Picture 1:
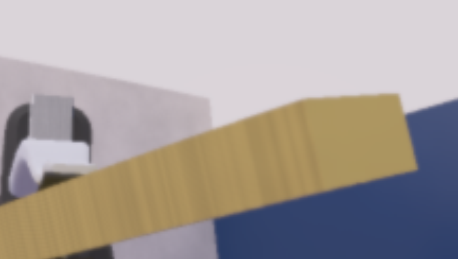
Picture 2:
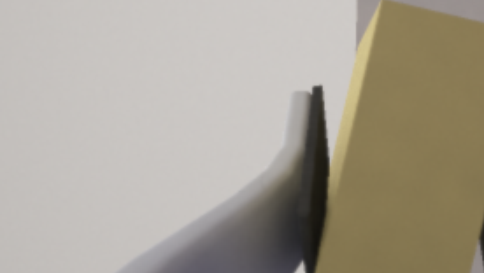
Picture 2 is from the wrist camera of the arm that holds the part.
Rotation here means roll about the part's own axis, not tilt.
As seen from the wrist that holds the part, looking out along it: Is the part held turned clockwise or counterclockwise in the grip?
Clockwise

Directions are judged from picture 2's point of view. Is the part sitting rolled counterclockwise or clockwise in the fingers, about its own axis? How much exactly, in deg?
Clockwise, 16 degrees

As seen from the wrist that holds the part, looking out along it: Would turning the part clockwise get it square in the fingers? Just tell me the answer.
No

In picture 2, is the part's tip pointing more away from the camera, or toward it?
Away
